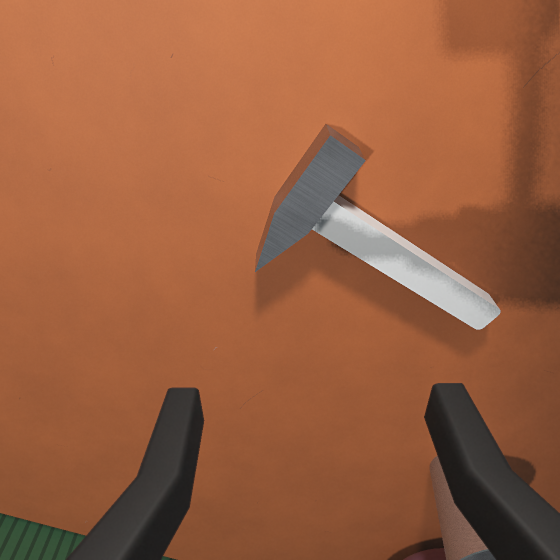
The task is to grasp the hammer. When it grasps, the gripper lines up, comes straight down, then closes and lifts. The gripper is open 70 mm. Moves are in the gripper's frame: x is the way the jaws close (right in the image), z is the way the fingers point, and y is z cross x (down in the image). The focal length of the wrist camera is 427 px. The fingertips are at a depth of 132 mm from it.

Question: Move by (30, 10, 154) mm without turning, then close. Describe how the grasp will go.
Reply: A finger hits the hammer on the way in.

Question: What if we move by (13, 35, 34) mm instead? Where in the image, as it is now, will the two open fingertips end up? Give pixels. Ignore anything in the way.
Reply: (254, 396) and (420, 393)

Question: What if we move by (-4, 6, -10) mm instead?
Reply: (186, 446) and (421, 442)

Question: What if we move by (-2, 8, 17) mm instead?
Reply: (206, 383) and (405, 379)

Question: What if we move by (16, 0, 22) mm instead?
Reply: (257, 355) and (456, 352)

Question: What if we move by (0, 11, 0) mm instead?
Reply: (205, 429) and (421, 425)

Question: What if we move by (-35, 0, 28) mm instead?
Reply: (116, 346) and (308, 342)

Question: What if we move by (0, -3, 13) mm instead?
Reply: (206, 368) and (417, 364)

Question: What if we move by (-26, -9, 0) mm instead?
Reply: (110, 387) and (345, 382)
